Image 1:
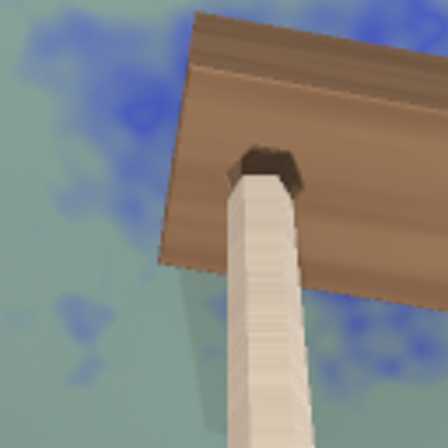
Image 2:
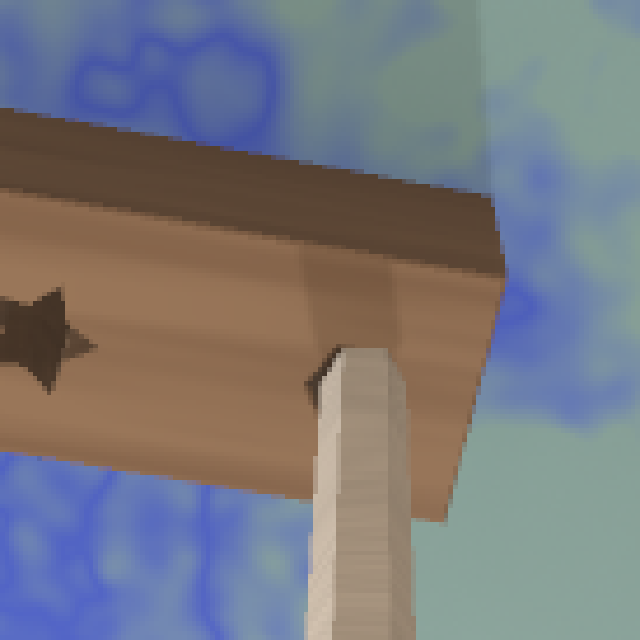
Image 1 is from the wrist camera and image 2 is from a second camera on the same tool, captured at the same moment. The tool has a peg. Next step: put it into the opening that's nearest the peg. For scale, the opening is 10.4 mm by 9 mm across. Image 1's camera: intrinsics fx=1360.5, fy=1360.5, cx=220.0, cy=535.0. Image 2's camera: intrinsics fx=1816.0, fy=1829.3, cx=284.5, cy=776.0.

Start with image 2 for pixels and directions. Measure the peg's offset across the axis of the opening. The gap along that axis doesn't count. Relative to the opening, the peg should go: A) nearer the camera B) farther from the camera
B

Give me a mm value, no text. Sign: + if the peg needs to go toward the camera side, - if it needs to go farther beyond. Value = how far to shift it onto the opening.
-1.8

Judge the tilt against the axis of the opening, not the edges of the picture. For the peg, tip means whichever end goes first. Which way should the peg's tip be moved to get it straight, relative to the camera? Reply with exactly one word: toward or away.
toward

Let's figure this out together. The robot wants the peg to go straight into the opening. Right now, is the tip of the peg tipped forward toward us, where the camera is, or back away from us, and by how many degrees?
Back away from us, 2 degrees.

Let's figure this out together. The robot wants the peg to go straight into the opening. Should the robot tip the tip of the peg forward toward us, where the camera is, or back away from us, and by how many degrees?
Forward toward us, 2 degrees.

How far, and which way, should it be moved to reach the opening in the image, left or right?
0.8 mm left

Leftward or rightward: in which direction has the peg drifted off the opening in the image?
Rightward

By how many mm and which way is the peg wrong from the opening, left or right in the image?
0.8 mm right

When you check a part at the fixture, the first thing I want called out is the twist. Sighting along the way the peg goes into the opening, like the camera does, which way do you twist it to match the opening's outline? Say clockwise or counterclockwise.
clockwise
